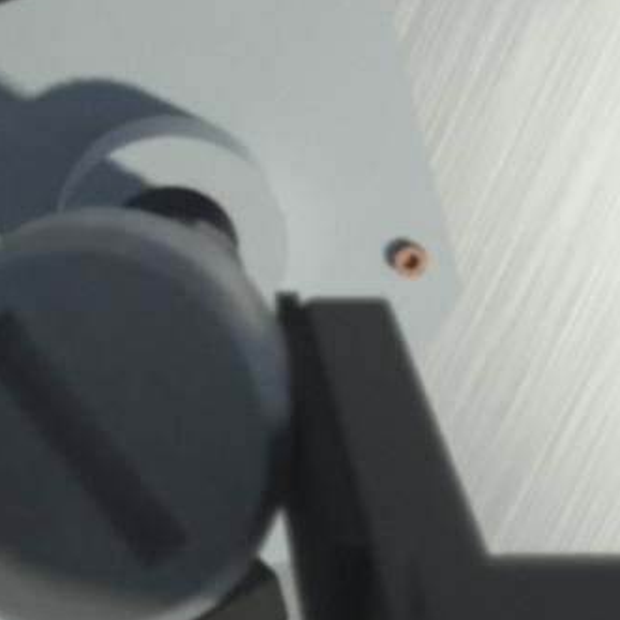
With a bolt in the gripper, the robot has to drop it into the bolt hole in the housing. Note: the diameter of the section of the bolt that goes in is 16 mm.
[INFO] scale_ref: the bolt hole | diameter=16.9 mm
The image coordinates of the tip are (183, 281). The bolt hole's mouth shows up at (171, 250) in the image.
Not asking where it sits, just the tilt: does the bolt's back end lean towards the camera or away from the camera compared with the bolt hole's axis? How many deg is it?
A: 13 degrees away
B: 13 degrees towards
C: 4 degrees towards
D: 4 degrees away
B
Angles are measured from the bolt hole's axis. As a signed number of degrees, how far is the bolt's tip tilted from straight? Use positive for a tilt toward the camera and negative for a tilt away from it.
-13°
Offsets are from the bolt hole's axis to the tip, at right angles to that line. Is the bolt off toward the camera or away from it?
away
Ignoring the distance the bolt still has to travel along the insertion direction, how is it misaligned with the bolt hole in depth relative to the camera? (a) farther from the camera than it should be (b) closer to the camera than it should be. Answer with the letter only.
a
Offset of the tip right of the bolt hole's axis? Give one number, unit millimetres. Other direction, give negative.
1.1
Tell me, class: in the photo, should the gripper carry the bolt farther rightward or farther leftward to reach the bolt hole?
It should carry it farther leftward.
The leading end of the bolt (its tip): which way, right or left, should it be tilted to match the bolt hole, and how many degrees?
Left, 8°
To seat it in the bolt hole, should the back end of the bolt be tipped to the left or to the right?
right
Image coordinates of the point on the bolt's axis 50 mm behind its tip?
(113, 385)
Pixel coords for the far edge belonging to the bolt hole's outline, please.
(178, 313)
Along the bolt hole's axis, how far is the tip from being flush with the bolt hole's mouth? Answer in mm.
4.8 mm
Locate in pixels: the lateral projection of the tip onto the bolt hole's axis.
(172, 264)
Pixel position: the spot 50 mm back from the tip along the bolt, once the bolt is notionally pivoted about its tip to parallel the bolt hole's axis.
(209, 513)
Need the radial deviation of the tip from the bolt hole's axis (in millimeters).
2.5 mm
